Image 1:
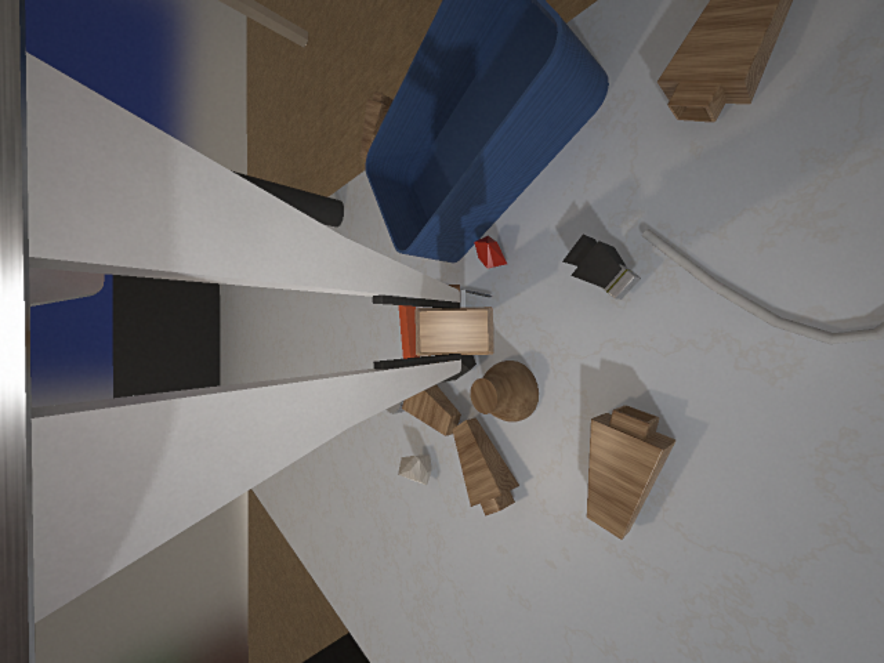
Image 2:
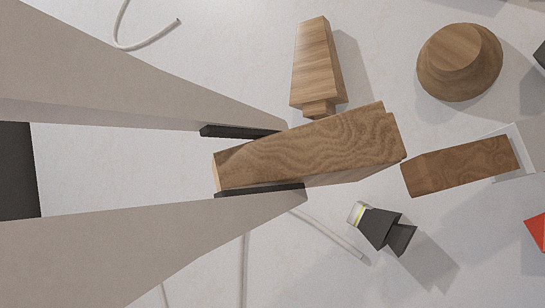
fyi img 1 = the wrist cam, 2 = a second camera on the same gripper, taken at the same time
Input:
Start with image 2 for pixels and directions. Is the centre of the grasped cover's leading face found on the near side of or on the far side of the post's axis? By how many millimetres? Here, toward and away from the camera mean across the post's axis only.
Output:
6.3 mm to the far side
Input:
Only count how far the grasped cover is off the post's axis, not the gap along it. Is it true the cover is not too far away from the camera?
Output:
No
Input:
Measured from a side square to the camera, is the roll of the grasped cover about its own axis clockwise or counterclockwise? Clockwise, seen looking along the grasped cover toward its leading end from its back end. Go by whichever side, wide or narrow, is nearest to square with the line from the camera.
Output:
Counterclockwise
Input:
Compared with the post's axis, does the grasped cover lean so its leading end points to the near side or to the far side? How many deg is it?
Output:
1 deg to the near side
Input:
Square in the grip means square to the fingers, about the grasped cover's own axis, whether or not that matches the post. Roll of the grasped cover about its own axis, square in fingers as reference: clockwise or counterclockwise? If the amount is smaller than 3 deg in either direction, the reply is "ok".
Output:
ok
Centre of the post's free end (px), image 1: (446, 298)
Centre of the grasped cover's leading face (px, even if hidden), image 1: (454, 331)
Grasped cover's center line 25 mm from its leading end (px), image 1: (454, 331)
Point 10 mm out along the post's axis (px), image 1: (445, 296)
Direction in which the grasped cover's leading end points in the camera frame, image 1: [0.04, 0.00, 1.00]
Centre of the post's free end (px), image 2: (412, 178)
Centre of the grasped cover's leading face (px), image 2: (388, 141)
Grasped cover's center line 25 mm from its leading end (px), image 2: (334, 152)
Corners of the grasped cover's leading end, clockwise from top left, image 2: (370, 127), (392, 110), (408, 157), (383, 168)
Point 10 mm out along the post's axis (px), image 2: (391, 183)
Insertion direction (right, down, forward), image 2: [0.94, -0.21, 0.27]
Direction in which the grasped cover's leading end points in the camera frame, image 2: [0.95, -0.20, 0.26]
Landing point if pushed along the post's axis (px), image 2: (392, 140)
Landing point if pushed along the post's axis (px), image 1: (454, 331)
